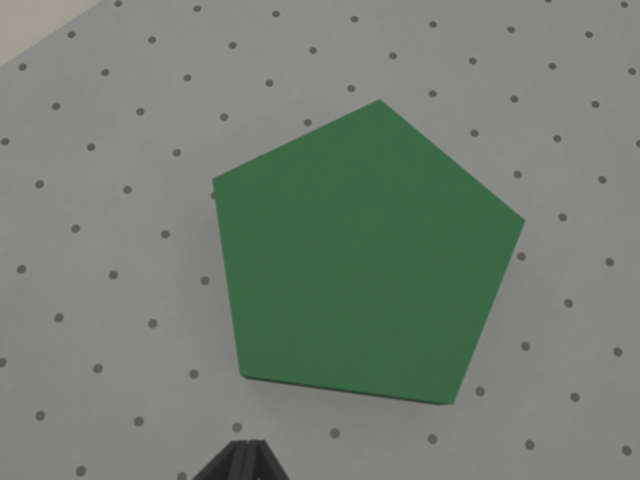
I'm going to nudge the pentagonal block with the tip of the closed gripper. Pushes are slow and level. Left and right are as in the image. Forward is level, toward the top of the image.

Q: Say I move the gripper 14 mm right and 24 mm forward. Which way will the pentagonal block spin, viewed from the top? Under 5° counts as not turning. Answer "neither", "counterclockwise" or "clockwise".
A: neither
